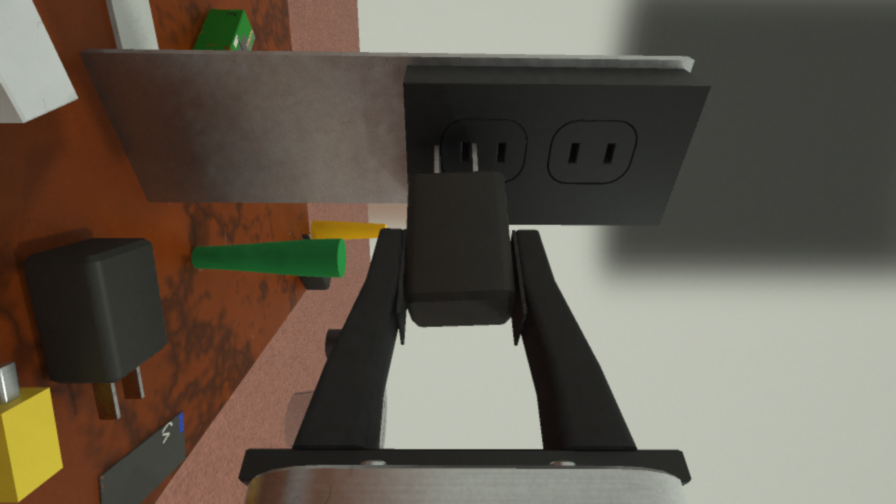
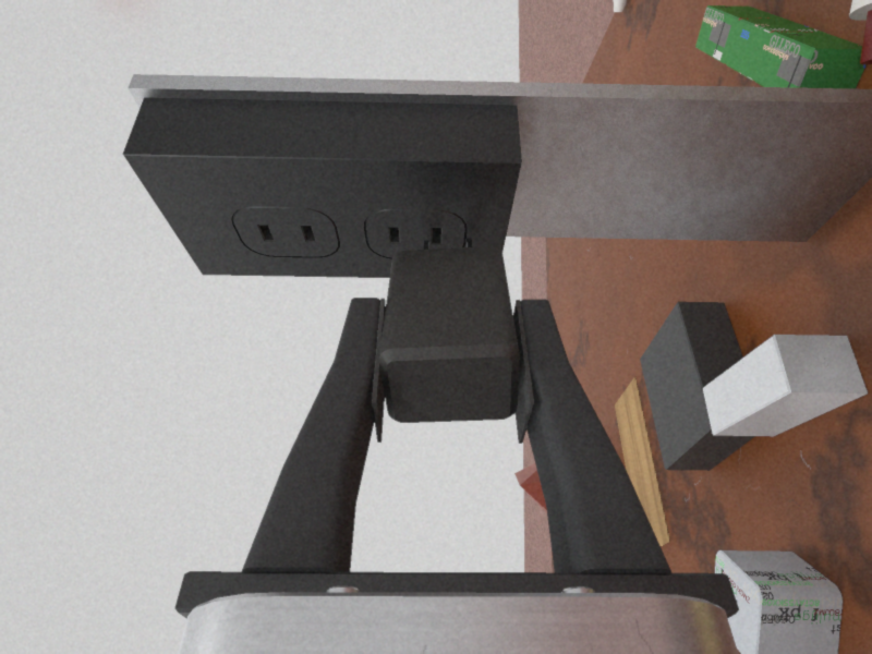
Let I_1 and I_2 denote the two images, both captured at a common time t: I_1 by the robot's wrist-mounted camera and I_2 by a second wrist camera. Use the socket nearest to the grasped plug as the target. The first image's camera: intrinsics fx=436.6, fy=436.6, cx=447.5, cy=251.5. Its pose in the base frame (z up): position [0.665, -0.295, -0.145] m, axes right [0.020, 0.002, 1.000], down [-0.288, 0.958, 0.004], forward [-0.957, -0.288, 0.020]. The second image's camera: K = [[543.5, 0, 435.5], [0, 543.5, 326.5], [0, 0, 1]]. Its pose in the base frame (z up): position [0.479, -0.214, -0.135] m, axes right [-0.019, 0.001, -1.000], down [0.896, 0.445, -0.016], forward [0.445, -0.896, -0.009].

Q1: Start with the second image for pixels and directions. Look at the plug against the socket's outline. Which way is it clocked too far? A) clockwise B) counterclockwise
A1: B

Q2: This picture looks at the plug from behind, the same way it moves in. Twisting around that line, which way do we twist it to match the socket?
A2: Clockwise.

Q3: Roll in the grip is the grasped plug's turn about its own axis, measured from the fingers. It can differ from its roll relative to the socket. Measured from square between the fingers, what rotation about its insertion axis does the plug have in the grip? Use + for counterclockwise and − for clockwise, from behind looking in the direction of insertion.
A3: 4°

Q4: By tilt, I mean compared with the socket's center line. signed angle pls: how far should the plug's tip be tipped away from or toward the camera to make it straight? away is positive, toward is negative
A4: -23°

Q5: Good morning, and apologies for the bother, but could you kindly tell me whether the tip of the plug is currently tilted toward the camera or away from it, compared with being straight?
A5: Away

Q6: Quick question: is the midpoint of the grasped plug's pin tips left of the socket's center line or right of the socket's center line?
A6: right

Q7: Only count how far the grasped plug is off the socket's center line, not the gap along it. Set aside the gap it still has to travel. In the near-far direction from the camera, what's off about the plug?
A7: It's too far from the camera.

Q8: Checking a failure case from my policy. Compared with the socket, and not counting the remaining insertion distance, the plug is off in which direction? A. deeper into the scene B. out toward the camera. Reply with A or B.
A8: A
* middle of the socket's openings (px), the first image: (483, 152)
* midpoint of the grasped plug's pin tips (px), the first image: (455, 149)
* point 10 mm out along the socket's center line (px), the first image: (485, 165)
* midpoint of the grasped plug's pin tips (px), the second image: (448, 247)
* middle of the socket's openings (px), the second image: (415, 236)
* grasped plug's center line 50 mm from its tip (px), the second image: (450, 359)
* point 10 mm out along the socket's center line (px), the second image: (414, 263)
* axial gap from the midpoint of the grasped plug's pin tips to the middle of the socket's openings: 2.5 mm
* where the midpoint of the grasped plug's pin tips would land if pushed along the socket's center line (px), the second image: (448, 240)
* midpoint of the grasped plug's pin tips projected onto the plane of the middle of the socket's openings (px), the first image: (455, 146)

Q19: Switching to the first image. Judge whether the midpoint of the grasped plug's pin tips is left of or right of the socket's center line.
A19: left
